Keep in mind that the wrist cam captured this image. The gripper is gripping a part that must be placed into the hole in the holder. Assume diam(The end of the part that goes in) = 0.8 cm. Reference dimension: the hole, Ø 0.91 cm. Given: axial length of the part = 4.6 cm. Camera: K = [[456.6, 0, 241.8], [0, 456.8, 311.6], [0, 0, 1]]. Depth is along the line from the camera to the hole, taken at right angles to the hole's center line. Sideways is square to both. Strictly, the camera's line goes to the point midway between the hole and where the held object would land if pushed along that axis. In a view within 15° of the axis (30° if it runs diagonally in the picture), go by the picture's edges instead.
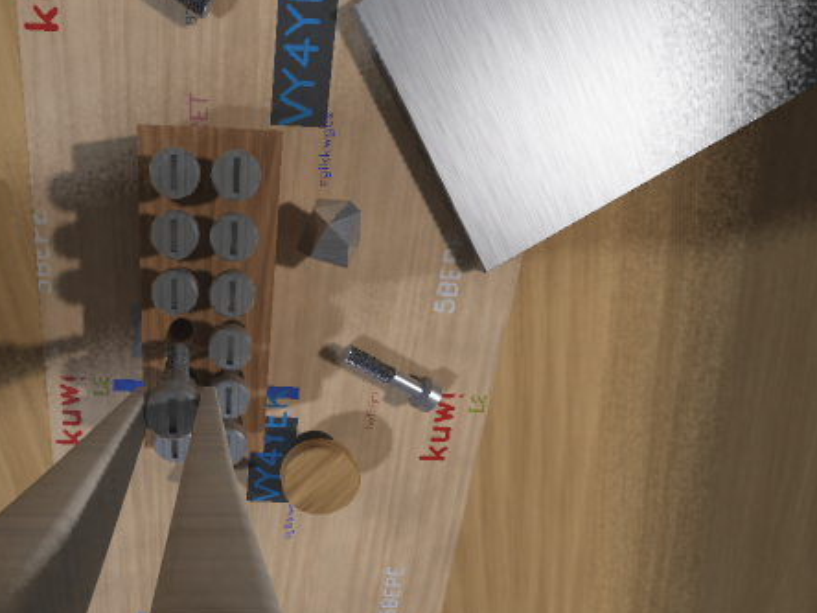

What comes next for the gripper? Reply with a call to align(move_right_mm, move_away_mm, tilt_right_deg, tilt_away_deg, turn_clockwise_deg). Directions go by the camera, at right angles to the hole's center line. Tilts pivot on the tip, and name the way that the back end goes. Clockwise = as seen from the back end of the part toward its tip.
align(-2.1, -4.9, -5, 2, 0)
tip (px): (178, 352)
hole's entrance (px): (180, 330)
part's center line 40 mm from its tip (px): (173, 406)
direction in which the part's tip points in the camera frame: [-0.10, -0.28, 0.96]
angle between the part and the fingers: 6 degrees
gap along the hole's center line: 8.6 mm
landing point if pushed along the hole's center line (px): (181, 344)
